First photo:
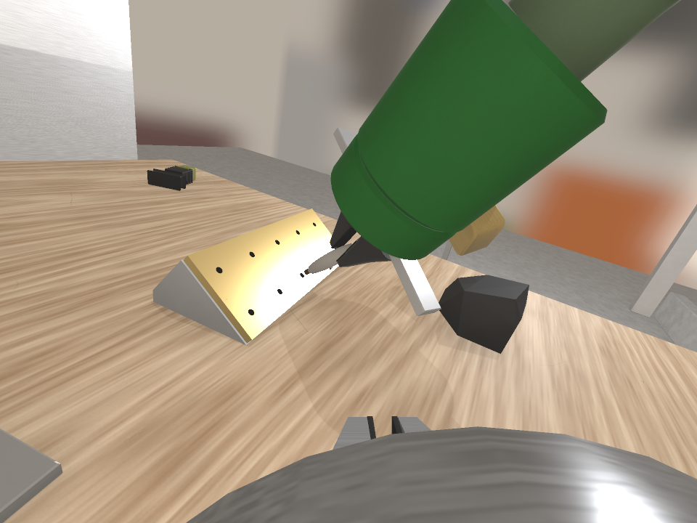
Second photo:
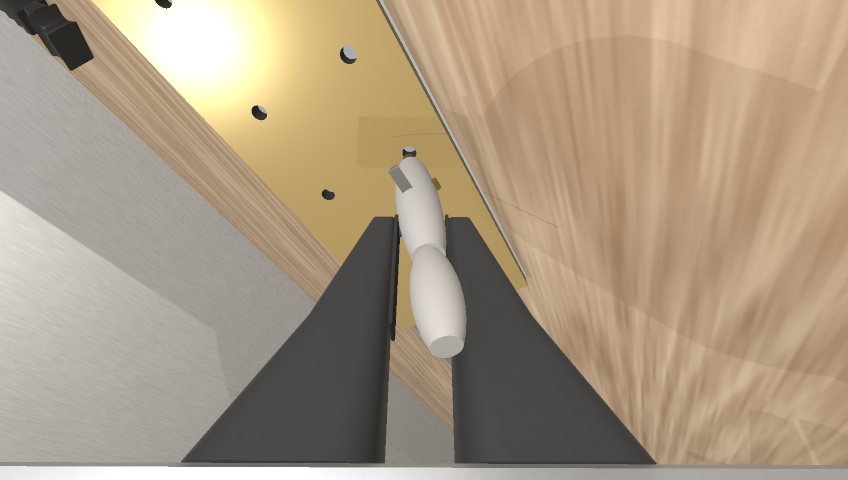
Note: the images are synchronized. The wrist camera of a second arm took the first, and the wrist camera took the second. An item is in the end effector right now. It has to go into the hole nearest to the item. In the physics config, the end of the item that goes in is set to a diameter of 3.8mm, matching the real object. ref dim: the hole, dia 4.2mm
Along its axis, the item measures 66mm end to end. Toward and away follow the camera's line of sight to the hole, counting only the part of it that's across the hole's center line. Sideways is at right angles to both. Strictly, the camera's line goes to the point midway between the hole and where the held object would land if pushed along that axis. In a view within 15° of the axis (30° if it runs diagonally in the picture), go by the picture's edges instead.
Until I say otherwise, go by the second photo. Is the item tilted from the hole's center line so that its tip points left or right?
left

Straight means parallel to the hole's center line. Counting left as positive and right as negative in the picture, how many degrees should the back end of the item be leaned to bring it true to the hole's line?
6°

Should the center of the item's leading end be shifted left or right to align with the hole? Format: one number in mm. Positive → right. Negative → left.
-0.1

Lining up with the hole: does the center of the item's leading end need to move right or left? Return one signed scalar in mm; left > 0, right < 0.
0.1

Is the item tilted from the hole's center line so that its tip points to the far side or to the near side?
far side

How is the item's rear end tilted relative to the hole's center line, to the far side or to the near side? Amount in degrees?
4 deg to the near side

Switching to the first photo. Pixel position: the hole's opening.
(302, 275)

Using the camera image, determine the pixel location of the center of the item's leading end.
(305, 272)

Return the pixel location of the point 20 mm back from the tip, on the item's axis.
(326, 261)

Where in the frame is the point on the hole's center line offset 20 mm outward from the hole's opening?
(320, 261)

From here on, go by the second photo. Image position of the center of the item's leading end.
(409, 159)

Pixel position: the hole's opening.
(409, 153)

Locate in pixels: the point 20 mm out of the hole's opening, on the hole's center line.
(406, 188)

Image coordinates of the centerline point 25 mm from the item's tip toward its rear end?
(418, 203)

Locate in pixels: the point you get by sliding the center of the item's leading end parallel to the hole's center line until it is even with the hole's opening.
(409, 153)

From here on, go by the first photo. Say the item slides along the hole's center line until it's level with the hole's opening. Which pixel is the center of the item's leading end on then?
(302, 275)
